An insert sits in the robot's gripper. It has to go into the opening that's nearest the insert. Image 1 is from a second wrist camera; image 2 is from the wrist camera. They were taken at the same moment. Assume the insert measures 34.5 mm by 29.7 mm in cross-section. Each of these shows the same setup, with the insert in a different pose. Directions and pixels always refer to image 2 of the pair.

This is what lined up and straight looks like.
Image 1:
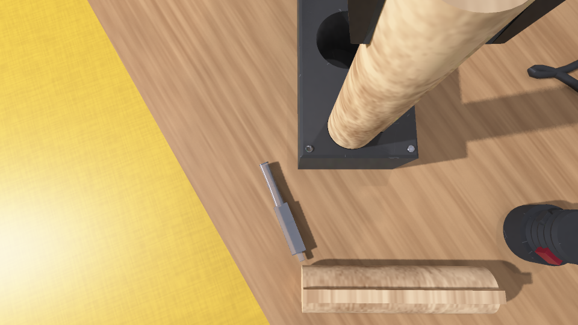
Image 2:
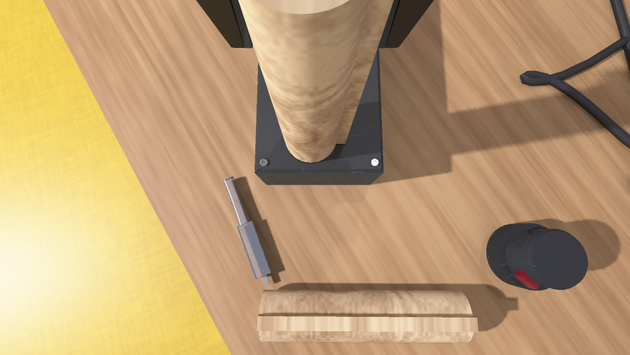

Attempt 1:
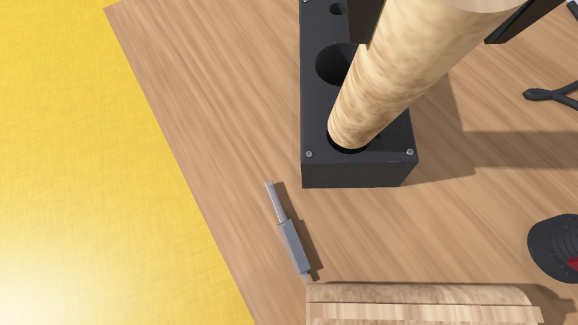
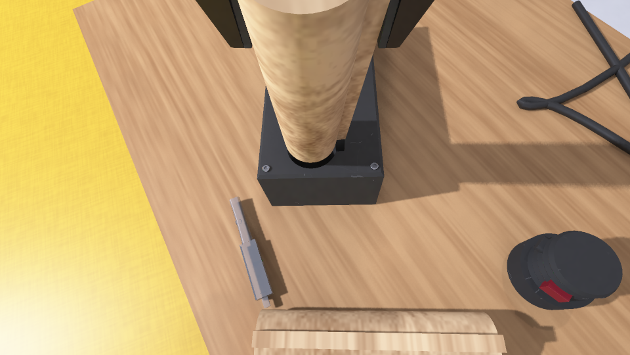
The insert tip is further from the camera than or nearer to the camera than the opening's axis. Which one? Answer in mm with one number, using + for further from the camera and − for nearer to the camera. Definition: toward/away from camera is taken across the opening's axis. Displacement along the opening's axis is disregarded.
0

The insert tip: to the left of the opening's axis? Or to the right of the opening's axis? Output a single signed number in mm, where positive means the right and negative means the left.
0

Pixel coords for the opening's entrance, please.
[311, 146]
